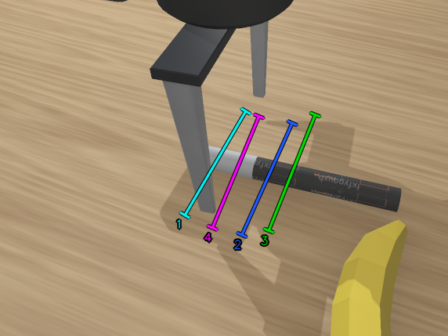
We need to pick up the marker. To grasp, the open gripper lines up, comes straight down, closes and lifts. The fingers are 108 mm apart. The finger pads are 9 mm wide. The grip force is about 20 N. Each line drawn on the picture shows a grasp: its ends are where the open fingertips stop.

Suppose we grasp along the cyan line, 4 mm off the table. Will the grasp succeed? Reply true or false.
true
